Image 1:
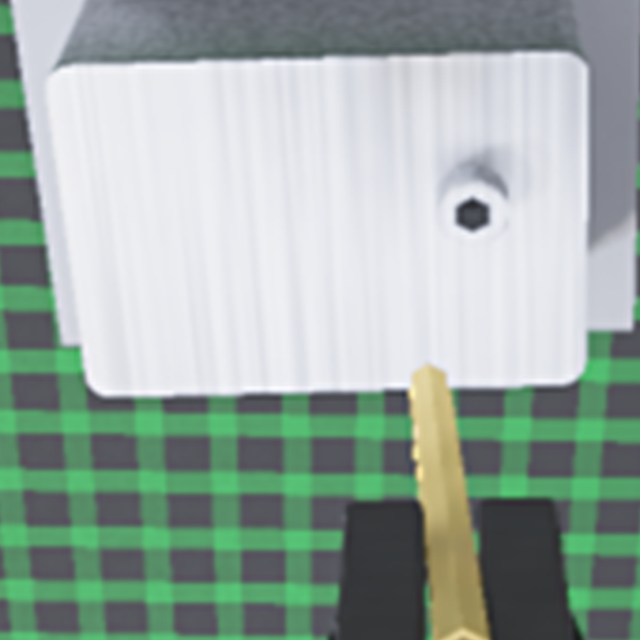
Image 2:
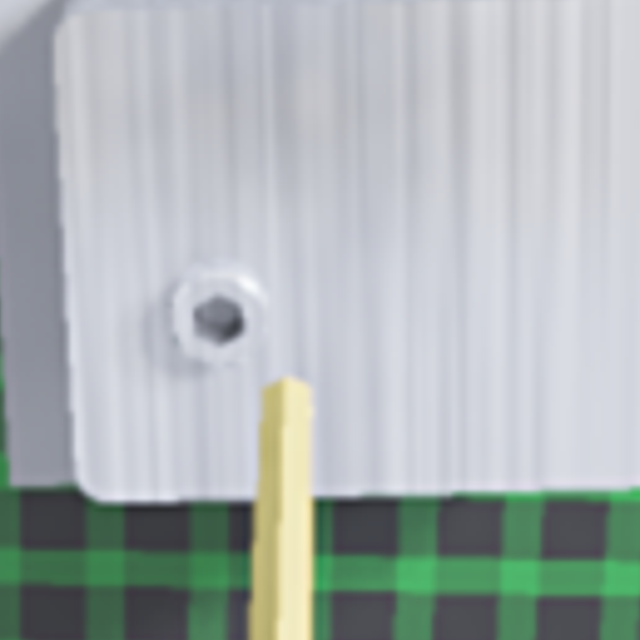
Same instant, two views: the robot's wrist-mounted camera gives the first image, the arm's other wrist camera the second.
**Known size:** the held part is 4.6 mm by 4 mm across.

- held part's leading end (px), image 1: (428, 381)
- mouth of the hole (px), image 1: (472, 215)
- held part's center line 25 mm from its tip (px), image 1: (440, 476)
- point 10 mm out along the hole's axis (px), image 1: (475, 260)
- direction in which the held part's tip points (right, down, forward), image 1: [-0.04, -0.15, 0.99]
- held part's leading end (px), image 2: (286, 396)
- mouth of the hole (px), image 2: (218, 320)
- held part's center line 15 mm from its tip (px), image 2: (282, 524)
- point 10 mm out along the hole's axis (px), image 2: (218, 360)
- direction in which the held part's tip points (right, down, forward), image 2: [0.04, -0.51, 0.86]
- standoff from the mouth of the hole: 28 mm
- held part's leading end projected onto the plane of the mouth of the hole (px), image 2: (279, 281)
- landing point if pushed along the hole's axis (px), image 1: (426, 242)
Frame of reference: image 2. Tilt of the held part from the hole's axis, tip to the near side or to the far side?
near side
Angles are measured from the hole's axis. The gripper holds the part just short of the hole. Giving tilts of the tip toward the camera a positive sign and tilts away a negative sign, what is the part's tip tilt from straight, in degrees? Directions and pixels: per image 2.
+16.5°
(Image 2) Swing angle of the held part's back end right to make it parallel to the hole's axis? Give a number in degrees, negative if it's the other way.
+2.3
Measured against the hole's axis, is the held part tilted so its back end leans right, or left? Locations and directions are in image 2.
left
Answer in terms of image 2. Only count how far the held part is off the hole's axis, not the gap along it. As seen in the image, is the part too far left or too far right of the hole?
Too far right
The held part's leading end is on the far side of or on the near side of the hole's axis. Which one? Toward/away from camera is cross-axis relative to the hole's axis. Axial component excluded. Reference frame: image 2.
near side
